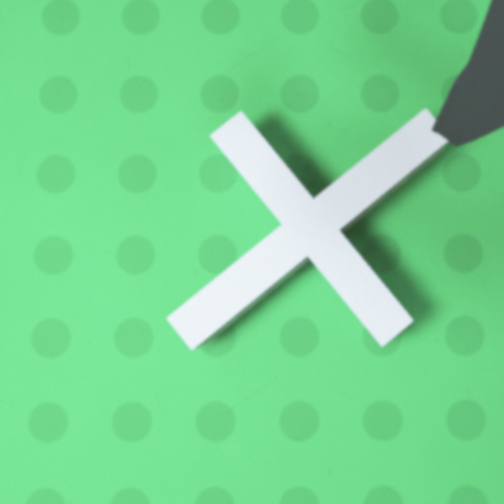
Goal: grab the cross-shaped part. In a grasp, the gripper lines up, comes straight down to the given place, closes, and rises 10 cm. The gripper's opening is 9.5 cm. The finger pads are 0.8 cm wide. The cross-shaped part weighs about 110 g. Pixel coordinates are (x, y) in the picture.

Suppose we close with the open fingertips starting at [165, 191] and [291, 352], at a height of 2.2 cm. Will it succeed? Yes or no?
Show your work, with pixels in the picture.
Way in: clear.
The fingers overlap it by 0.5 cm from their tips.
Width at the pads: 1.8 cm
Once gripped, the pads press on it head-on.
Weight: about 110 g
Center of mass: [312, 229], 4.2 cm horizontally from the middle of where it's gripped
The pads can hold that.
Answer: Yes
